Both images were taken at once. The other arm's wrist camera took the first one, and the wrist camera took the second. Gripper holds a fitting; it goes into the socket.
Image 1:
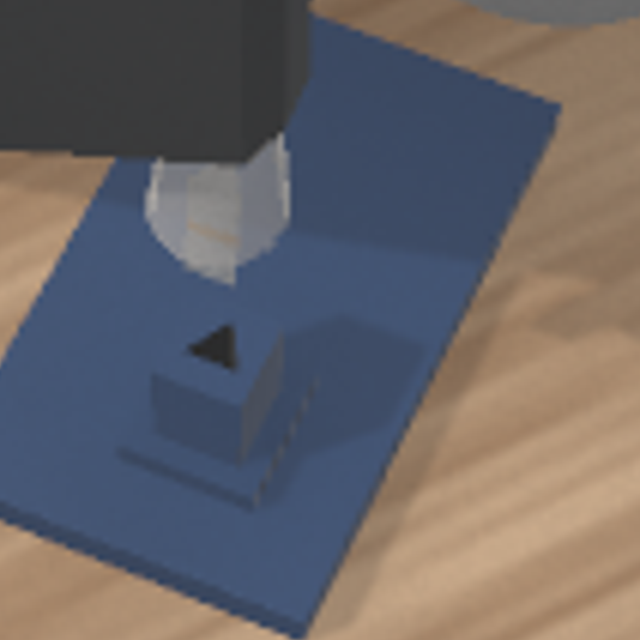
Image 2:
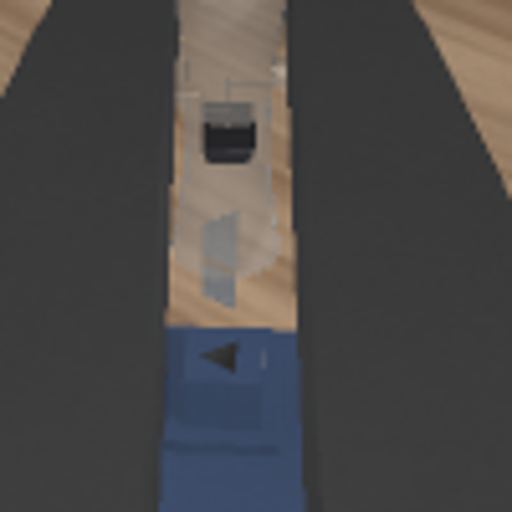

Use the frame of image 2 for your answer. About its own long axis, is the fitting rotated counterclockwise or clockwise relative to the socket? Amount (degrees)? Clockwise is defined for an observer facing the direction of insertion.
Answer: Can't tell exactly from this view: somewhere between 12° clockwise and 20° counterclockwise. I'd look again from closer, or from another side.
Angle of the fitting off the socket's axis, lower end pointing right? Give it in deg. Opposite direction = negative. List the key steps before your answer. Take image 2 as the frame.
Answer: Lower end at (224, 296)
30 mm back along its center line: (229, 62)
If it were straight, that would be at (223, 70)
The difference has a component of 5.8 px right
At about 11.64 px/mm, that's 5.8 / 11.64 = 0.5 mm
Its top leans asin(0.5 / 30) = 1° that way, so its lower end points left
Answer: -1
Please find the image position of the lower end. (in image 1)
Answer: (215, 265)
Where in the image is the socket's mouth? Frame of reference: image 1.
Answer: (218, 348)
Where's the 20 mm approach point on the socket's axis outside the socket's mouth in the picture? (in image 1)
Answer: (220, 173)
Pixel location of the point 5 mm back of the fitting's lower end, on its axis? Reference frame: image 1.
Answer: (217, 222)
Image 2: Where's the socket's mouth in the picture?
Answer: (223, 356)
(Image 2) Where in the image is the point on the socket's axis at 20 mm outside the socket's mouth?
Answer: (223, 226)
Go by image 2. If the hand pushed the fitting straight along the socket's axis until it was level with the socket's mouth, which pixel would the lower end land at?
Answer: (224, 358)
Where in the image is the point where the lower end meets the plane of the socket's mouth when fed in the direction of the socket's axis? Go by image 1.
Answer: (214, 348)
